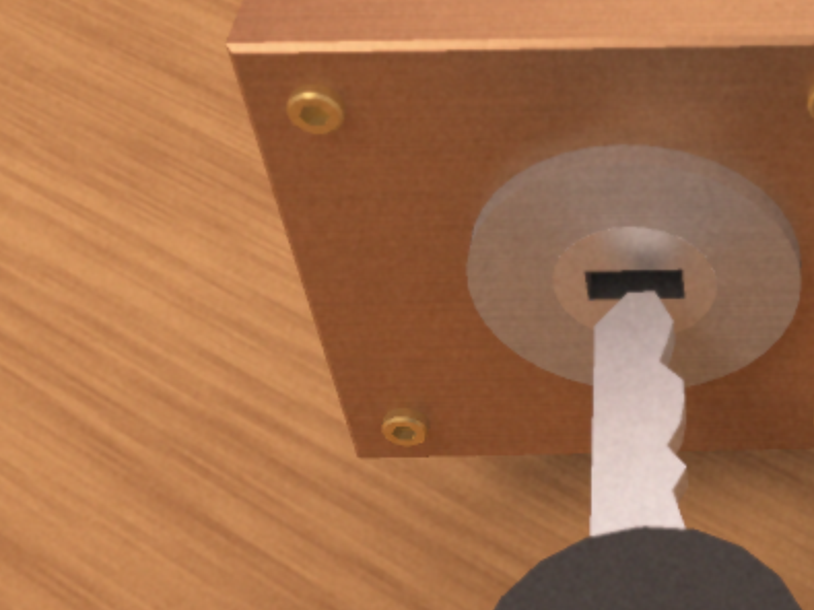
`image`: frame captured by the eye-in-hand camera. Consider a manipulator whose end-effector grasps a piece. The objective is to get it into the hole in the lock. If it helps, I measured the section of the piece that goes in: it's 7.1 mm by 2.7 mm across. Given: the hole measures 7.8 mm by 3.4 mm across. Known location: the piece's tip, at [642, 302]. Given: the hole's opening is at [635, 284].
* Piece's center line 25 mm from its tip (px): [643, 590]
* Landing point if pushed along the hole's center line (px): [644, 282]

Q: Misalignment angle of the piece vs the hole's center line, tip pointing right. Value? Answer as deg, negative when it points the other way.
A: -4

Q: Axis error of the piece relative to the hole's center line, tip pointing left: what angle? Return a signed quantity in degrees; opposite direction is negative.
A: +4

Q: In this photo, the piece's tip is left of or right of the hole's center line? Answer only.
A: Right

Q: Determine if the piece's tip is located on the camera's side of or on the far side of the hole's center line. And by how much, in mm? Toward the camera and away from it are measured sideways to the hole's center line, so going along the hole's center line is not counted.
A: Camera's side, 0.4 mm

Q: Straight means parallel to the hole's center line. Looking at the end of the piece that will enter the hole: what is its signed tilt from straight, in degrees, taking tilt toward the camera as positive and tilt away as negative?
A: 4°

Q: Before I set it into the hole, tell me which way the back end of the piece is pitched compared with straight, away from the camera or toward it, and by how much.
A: Away from the camera by 4°

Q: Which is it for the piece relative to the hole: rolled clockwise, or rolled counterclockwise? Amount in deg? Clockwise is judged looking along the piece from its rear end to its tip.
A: 0°
